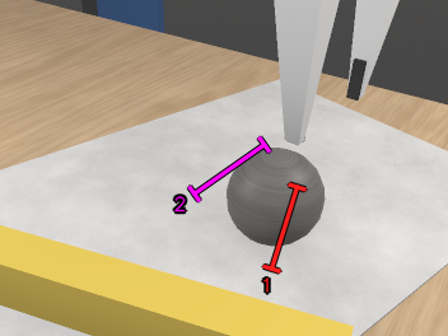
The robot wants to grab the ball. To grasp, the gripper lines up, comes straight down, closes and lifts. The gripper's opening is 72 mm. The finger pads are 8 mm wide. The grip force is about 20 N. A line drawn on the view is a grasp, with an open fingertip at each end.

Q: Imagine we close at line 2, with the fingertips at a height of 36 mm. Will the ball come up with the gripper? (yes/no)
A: no
